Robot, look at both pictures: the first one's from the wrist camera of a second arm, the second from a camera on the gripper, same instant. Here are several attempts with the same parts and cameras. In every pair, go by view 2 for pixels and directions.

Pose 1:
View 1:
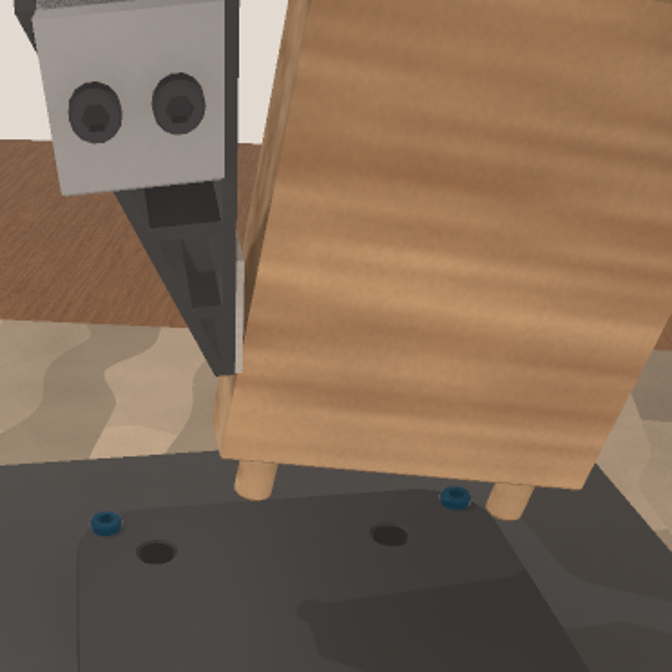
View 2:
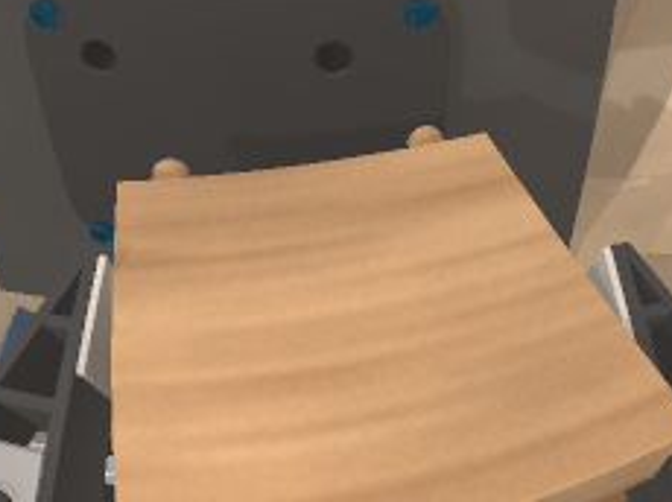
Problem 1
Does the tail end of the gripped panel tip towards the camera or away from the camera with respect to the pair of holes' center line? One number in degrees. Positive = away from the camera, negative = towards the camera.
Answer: -2

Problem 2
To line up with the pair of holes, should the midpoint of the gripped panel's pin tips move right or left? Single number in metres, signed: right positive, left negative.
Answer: -0.0160

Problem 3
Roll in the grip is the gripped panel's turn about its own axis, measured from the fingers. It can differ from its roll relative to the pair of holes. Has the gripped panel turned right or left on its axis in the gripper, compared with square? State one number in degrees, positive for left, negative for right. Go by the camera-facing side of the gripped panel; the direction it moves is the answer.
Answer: 0

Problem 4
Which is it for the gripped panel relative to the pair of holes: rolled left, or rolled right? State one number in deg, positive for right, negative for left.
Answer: 0

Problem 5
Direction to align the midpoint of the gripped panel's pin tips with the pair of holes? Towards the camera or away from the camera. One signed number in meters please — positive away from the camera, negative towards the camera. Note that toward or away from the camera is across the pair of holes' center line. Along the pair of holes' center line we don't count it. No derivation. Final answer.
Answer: -0.0081
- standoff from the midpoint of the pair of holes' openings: 0.0137 m

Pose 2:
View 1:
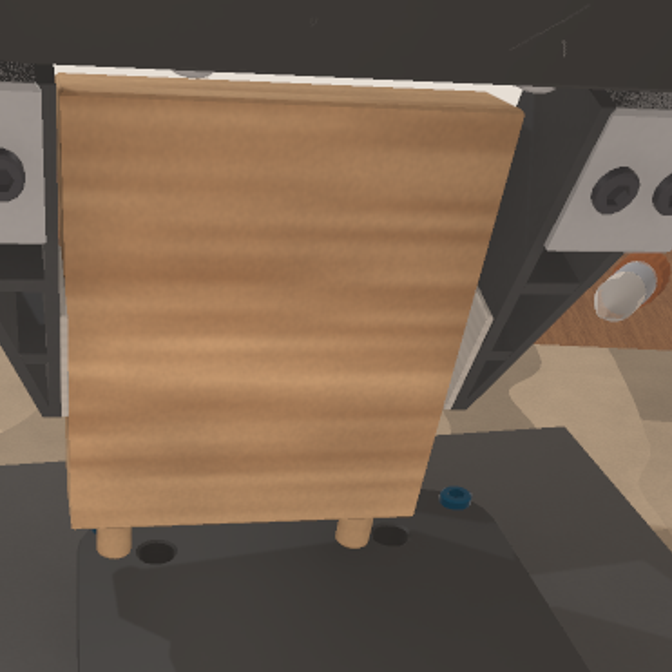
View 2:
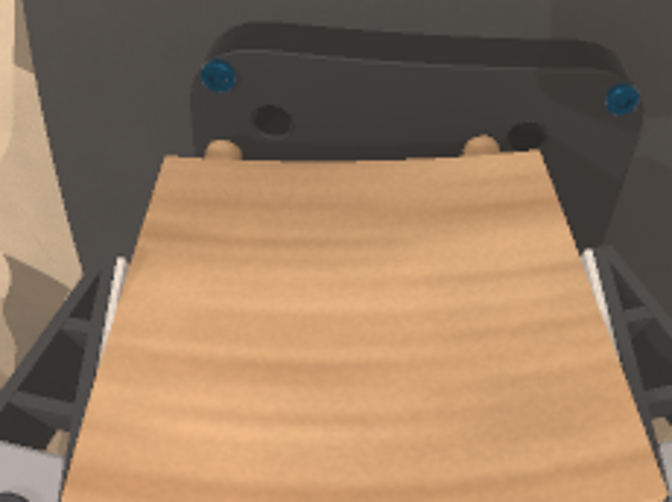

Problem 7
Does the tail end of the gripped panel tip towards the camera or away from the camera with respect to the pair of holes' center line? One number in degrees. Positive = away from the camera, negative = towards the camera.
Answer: 0

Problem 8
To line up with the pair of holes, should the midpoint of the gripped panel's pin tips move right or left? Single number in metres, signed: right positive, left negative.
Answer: 0.0075

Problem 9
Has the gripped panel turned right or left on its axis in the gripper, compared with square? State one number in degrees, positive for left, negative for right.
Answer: 0

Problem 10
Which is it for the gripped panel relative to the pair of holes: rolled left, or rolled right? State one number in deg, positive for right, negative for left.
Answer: -4

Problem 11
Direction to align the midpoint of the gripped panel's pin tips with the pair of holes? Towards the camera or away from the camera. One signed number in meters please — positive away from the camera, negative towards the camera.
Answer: -0.0030
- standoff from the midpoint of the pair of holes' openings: 0.0022 m

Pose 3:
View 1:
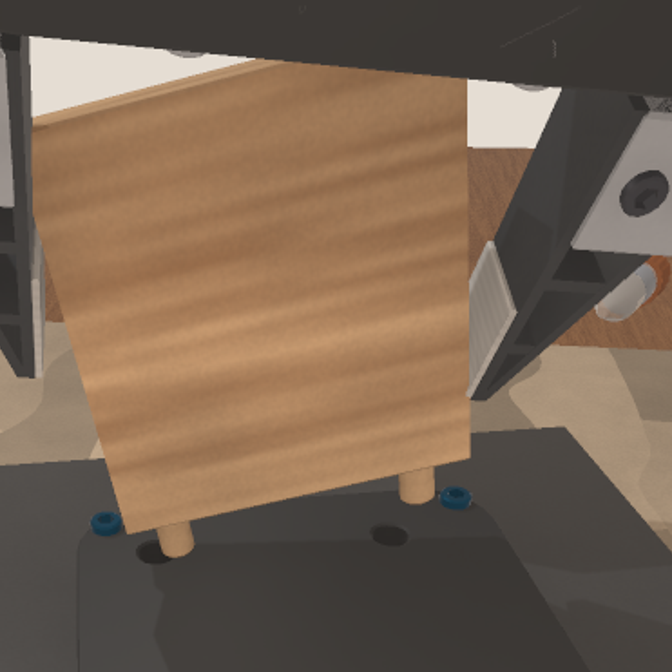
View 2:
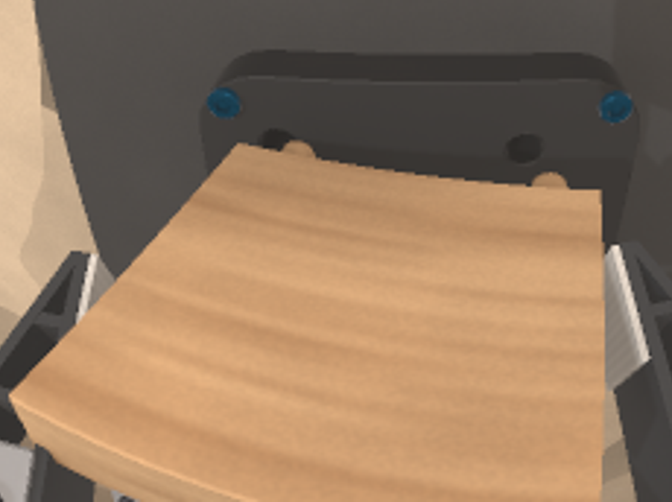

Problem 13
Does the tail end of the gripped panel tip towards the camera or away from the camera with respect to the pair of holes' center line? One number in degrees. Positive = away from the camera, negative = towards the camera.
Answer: -4

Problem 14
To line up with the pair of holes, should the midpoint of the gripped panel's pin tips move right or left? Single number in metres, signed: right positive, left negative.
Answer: -0.0036

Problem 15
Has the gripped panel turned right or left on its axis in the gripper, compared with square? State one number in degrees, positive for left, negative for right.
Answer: -1

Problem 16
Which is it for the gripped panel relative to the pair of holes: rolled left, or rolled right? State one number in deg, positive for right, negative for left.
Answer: 1

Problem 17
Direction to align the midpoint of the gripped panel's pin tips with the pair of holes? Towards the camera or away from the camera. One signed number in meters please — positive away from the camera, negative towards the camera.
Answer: -0.0010
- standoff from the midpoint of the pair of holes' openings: 0.0043 m
